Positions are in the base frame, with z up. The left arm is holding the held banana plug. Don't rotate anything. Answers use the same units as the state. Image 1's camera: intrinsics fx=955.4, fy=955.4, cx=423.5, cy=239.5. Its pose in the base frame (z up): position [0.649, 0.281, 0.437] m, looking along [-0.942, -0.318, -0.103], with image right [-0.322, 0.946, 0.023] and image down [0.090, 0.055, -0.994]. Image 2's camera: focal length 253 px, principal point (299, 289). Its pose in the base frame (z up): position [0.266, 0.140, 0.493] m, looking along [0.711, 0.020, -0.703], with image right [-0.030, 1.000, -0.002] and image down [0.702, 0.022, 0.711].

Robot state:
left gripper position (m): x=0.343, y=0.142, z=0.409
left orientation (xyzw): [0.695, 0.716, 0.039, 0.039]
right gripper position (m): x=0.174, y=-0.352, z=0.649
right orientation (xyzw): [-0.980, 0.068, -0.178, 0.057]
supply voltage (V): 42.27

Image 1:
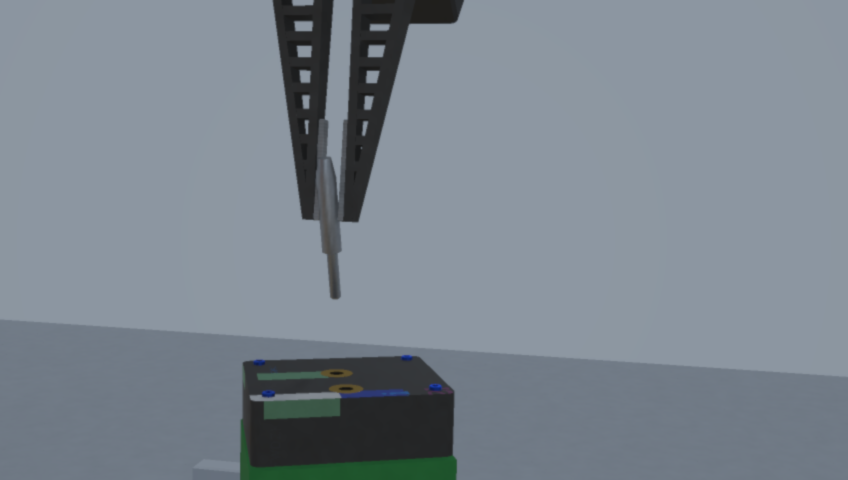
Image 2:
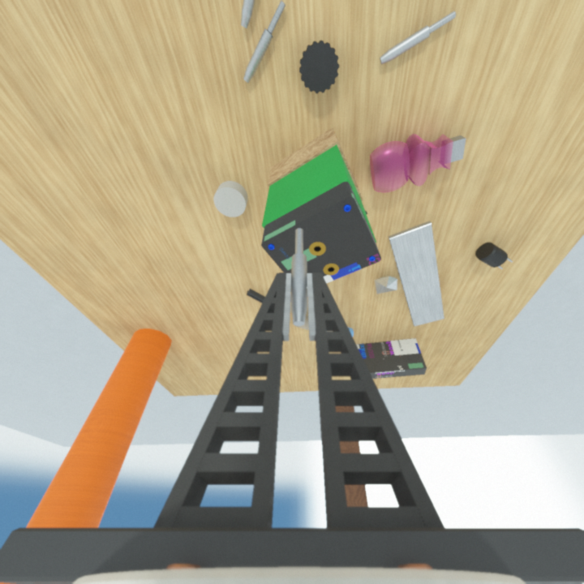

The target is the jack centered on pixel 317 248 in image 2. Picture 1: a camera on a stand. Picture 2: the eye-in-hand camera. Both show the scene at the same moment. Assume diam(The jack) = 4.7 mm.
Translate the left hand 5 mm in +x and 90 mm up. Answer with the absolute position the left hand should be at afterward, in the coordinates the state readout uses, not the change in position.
x=0.348, y=0.142, z=0.499
